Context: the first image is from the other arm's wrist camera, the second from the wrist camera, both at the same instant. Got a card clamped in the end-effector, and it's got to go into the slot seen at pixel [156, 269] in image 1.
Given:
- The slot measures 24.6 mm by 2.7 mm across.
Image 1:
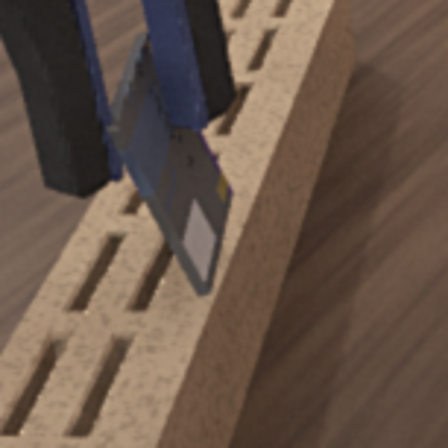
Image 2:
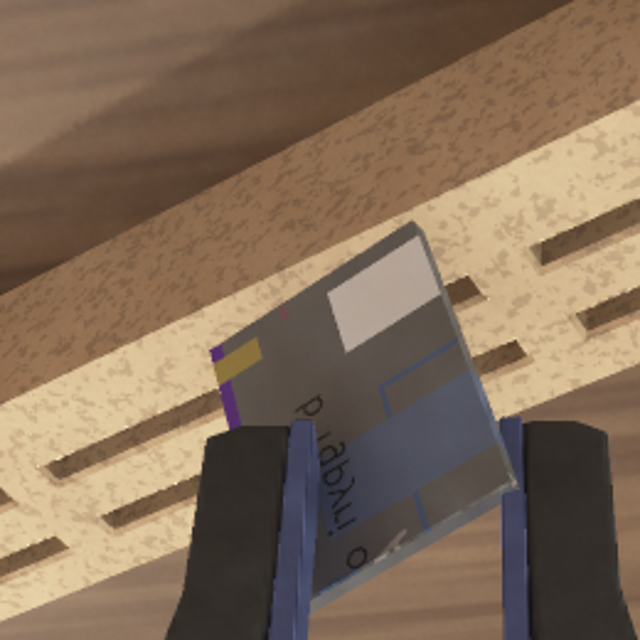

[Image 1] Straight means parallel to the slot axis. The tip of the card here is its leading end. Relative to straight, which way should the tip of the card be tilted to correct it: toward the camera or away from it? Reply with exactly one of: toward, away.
toward
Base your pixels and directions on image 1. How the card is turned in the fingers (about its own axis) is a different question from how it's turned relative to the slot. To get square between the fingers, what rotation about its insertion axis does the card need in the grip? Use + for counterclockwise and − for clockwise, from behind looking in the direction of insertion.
-29°
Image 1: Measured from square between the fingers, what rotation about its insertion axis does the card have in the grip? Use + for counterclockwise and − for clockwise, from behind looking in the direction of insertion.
29°
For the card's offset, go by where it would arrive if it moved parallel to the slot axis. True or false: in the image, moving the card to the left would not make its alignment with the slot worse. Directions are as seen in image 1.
True
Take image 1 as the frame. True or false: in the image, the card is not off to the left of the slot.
True
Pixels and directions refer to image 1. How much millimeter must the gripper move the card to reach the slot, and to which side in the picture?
9.8 mm to the left
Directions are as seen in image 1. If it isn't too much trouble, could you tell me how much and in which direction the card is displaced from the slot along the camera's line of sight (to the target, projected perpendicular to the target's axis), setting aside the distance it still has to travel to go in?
3.6 mm toward the camera
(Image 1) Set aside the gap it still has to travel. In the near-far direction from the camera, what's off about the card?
It's too near the camera.
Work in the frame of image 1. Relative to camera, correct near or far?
Far
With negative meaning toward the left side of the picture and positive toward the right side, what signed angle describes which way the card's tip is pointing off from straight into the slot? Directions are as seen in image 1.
+18°
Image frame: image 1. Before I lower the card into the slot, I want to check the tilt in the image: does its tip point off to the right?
Yes
